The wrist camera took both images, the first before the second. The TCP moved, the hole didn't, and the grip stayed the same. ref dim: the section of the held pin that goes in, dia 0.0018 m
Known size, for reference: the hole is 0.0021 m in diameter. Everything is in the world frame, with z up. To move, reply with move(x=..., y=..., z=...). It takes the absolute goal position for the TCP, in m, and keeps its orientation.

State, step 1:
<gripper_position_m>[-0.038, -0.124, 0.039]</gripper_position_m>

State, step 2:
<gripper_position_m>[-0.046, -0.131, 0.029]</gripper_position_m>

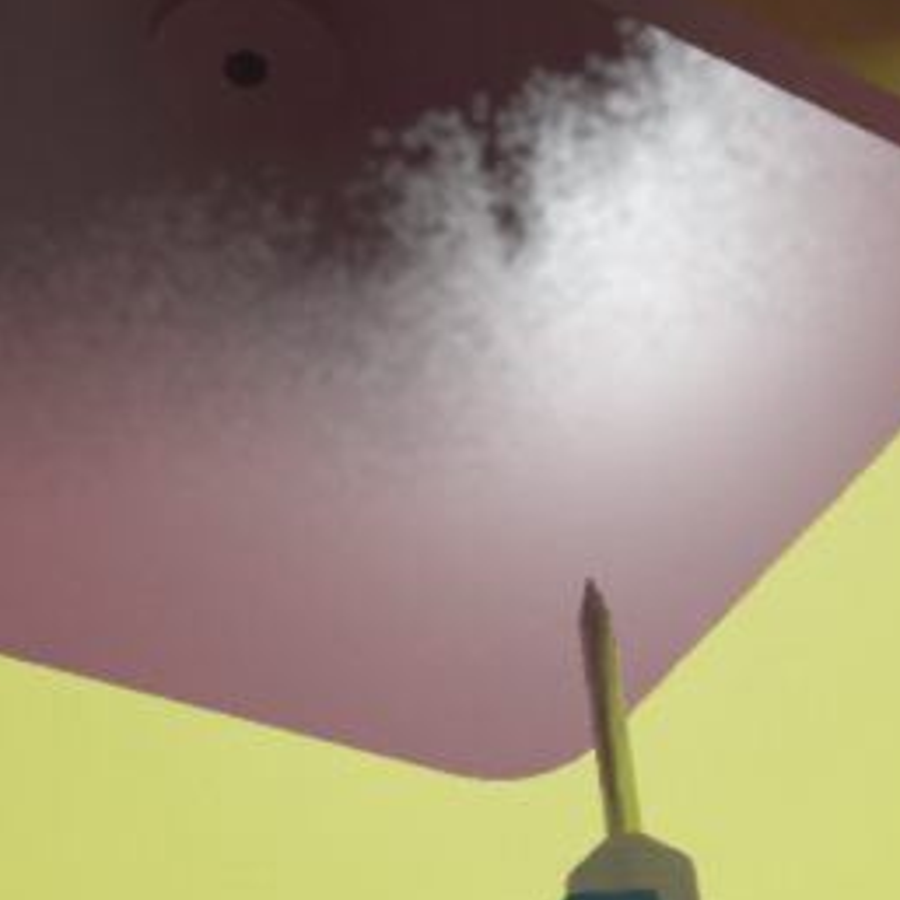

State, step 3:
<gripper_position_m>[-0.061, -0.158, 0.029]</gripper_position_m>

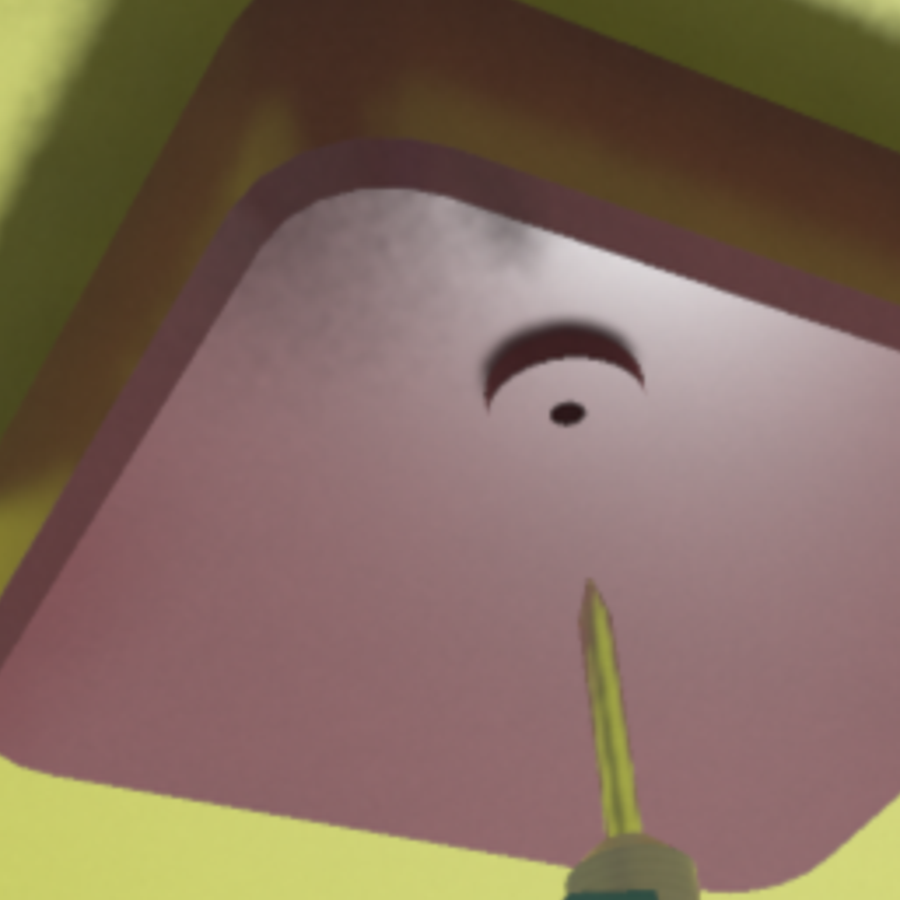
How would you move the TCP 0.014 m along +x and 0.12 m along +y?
move(x=-0.047, y=-0.038, z=0.029)

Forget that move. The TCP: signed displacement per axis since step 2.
[-0.015, -0.027, 0.000]
